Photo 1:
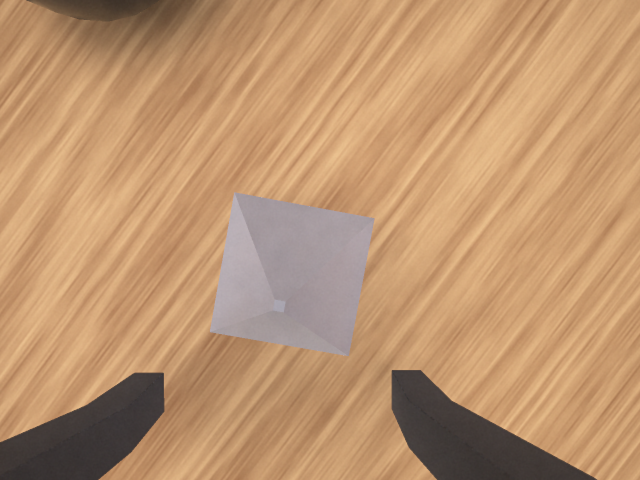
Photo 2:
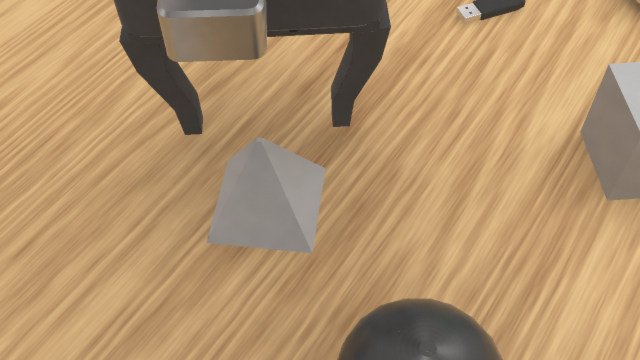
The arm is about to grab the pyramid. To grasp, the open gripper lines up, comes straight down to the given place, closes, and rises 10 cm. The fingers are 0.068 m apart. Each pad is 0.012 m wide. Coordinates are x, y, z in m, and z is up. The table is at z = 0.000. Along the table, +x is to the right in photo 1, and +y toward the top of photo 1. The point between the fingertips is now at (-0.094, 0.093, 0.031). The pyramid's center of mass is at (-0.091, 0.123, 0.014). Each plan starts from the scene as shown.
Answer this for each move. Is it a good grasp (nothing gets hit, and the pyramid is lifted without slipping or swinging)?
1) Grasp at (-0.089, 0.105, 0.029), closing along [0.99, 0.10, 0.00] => No
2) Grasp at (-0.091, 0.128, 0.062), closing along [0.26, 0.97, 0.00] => No
